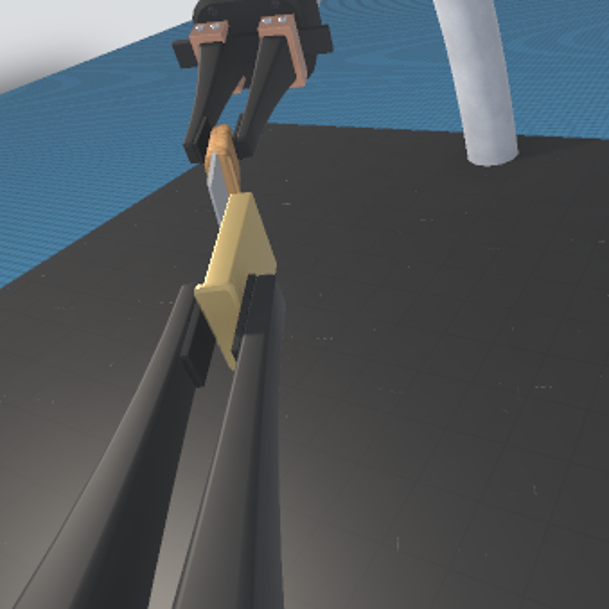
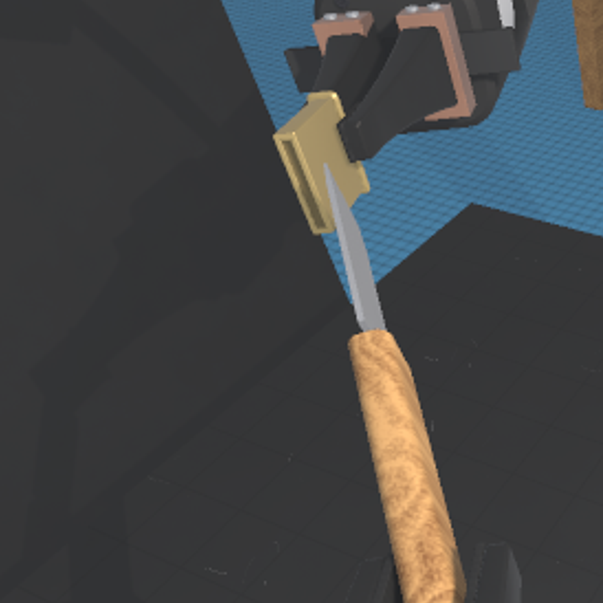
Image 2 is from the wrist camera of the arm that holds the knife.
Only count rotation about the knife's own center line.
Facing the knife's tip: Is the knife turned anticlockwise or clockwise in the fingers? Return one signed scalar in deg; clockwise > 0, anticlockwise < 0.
-3
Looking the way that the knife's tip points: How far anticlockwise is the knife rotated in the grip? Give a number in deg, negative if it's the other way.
-3
